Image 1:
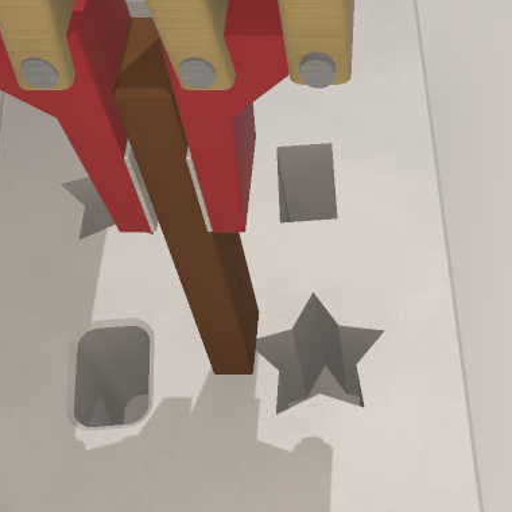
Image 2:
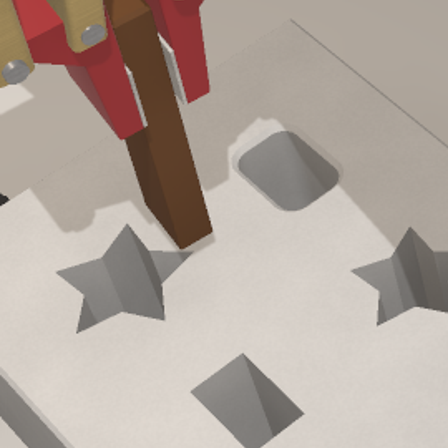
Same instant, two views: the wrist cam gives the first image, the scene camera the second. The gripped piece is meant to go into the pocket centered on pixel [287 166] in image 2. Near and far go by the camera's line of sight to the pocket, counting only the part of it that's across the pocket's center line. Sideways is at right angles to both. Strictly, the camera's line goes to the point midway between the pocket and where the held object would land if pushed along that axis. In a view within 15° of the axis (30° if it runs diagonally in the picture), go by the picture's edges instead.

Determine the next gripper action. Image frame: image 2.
Tilt the gripped piece's top 2° left and 6° farther from the camera, pivoting on its tip. Roll it 5° counterclockwise, as seen from its top. Shift the gripped piece 26.3 mm right and 11.6 mm farther from the camera. Then push it straight in.
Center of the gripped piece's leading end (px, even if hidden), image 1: x=237, y=343
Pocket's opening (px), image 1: x=110, y=372
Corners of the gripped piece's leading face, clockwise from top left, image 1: x=224, y=315, x=256, y=315, x=250, y=373, x=217, y=373
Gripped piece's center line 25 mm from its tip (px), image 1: x=216, y=274
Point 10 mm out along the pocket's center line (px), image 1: x=97, y=353
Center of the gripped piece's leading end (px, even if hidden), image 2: x=179, y=219
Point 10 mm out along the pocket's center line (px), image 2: x=278, y=138
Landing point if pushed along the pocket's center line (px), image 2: x=187, y=239
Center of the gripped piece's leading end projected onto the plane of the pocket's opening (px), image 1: x=242, y=358
